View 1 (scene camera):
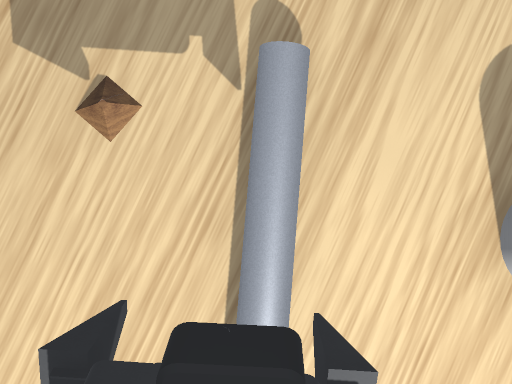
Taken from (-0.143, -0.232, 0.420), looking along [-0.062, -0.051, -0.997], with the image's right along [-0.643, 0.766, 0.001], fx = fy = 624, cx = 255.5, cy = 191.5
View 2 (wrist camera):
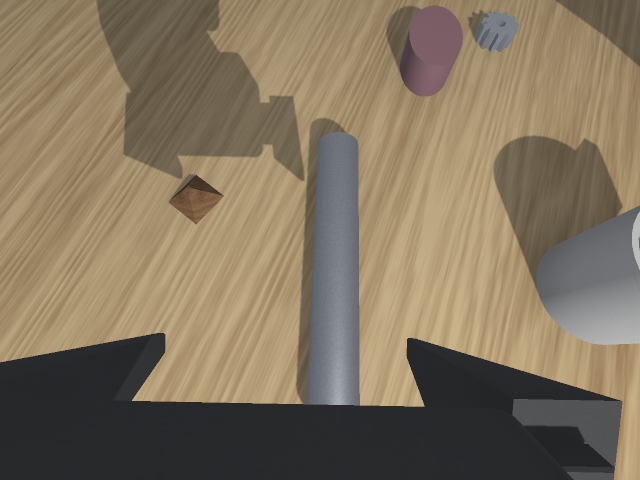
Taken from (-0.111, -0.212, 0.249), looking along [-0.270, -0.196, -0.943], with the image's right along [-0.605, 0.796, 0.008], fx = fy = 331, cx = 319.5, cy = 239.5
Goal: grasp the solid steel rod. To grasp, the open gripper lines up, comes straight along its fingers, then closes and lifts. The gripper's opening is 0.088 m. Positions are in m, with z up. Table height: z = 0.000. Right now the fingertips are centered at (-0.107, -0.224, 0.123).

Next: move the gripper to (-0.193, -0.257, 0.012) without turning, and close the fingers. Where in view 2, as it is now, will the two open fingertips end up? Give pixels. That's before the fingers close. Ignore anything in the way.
(278, 227) and (392, 230)

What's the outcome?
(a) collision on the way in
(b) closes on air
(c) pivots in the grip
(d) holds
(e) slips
c
